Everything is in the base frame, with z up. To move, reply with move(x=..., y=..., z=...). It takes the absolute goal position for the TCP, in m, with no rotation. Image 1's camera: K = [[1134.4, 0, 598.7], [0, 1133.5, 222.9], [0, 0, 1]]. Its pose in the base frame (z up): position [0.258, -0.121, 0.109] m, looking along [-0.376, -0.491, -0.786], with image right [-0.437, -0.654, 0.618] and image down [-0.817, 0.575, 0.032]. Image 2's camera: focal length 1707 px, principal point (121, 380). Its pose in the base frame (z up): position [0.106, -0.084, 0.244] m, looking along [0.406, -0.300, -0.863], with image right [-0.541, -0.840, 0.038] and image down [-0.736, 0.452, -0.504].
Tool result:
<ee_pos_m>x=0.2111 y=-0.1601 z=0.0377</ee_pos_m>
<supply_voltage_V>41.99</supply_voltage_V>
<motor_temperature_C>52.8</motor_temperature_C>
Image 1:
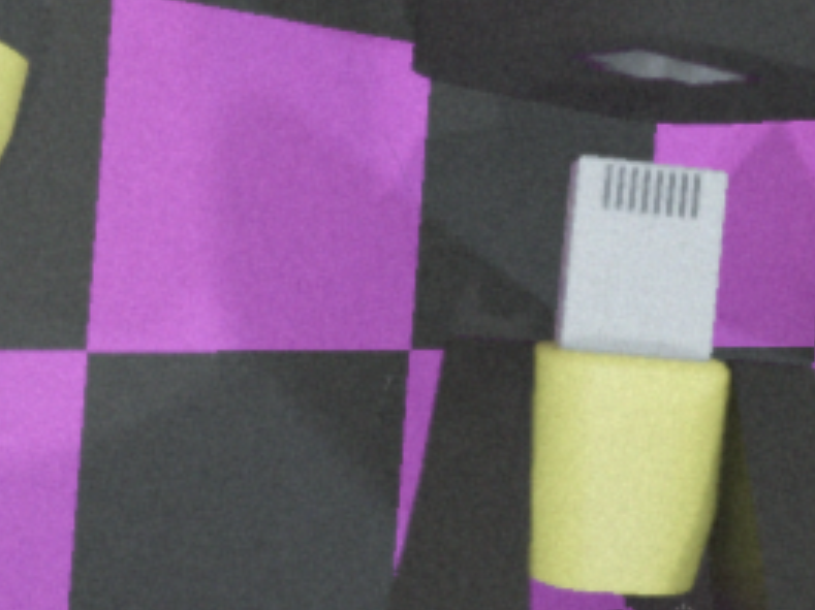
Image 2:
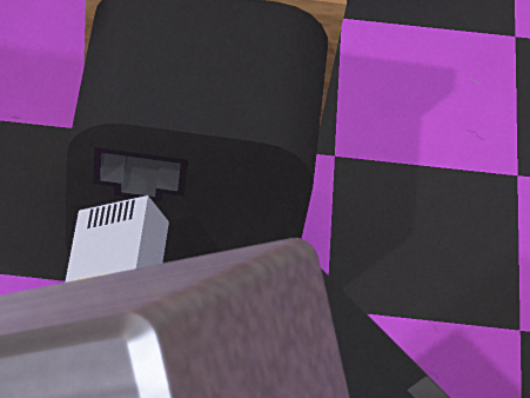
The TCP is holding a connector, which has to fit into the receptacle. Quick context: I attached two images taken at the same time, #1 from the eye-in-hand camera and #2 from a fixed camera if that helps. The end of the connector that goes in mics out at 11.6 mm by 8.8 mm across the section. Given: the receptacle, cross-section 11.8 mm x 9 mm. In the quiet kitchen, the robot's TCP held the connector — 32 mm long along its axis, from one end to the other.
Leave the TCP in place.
move(x=0.2111, y=-0.1601, z=0.0377)
